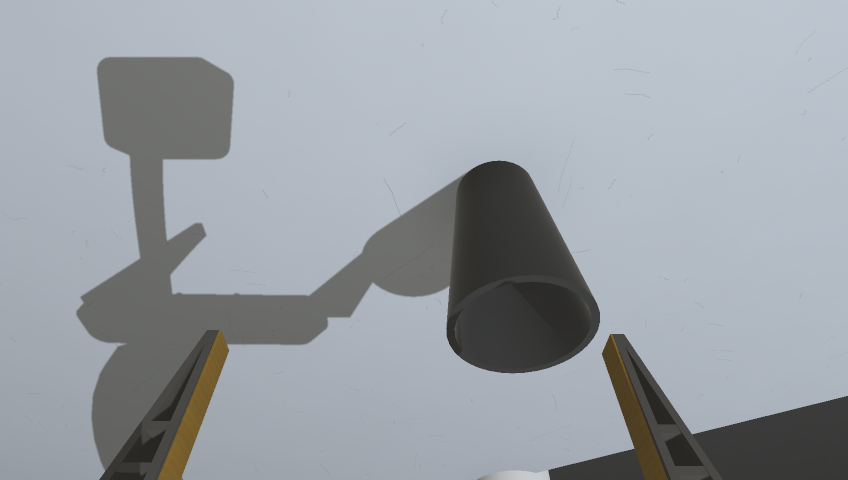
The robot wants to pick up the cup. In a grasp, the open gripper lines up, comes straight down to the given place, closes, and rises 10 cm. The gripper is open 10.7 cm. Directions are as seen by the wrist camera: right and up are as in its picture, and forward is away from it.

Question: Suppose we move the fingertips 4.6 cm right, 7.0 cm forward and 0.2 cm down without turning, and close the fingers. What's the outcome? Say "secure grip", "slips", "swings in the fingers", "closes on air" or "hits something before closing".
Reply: secure grip
